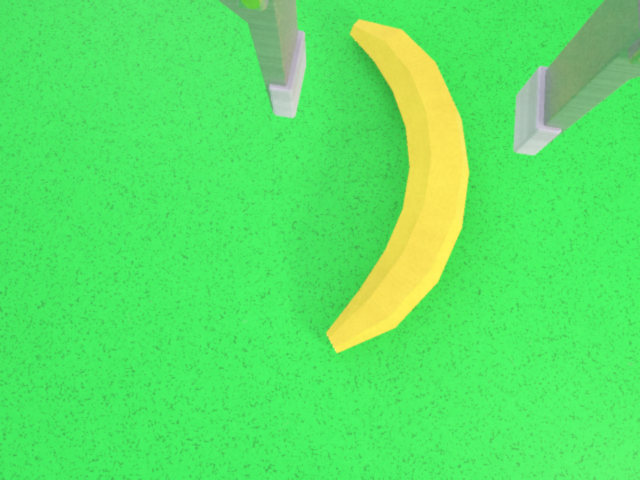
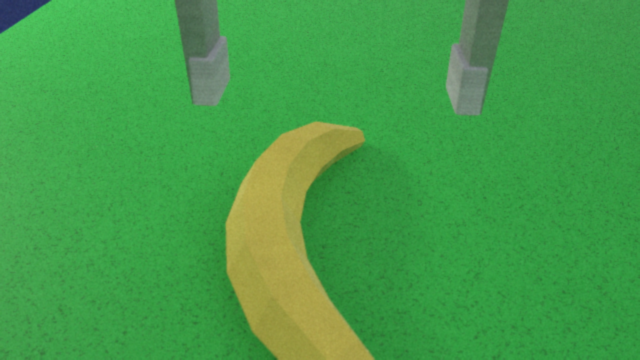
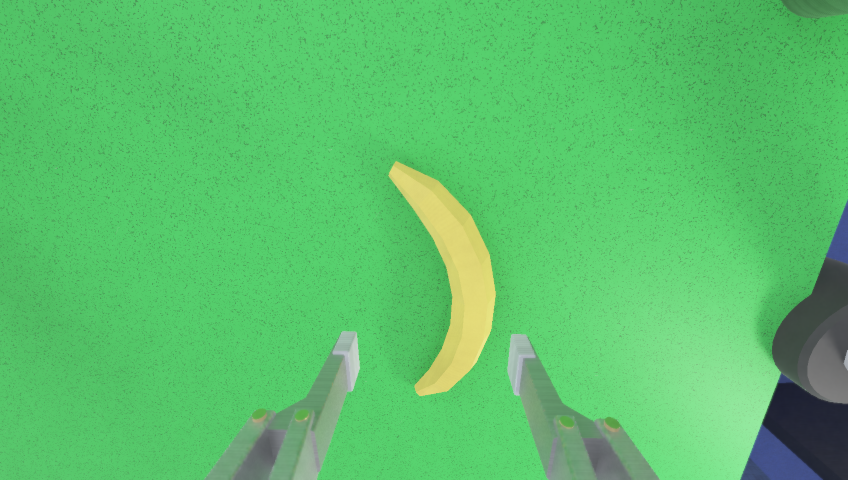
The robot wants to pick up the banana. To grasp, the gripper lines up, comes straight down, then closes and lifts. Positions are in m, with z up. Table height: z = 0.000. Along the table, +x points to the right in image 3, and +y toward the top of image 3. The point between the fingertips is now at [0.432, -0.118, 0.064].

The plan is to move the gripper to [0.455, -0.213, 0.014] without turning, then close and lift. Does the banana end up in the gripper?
No

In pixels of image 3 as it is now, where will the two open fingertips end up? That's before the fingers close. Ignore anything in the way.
[412, 411] and [513, 413]

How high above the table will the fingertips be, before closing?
0.014 m
